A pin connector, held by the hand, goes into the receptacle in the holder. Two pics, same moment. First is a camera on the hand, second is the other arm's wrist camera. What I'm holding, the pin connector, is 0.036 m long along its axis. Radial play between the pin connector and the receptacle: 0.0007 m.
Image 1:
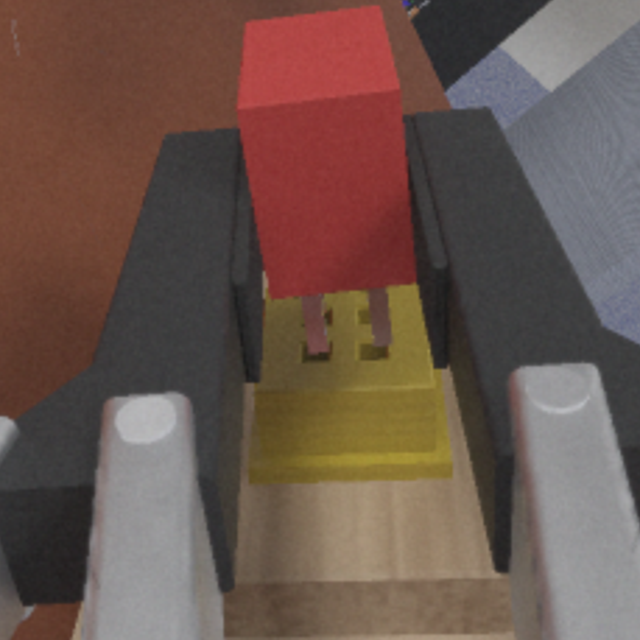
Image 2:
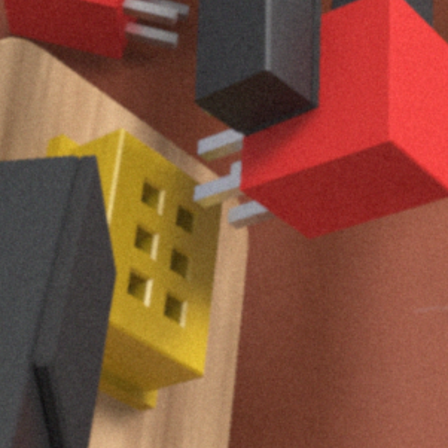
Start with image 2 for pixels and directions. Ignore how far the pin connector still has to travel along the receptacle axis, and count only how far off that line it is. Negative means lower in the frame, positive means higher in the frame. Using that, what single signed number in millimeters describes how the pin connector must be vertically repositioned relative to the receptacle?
-9.8 mm
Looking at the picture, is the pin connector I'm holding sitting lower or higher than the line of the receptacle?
higher
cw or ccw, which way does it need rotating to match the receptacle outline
cw
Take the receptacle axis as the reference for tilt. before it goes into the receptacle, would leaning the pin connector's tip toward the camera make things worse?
yes
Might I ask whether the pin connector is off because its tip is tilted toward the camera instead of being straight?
Yes
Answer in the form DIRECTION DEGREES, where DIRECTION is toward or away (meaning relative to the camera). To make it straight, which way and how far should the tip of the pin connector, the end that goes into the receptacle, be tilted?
away 1.9
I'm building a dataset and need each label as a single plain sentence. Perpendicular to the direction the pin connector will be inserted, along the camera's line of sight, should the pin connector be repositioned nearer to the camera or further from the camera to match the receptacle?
It should be repositioned nearer to the camera.
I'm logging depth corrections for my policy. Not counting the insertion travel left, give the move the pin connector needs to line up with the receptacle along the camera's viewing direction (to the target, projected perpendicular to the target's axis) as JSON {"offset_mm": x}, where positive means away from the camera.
{"offset_mm": -6.9}
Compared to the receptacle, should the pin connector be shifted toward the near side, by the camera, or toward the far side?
Toward the near side, 6.9 mm.
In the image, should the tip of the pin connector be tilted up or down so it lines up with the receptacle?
down
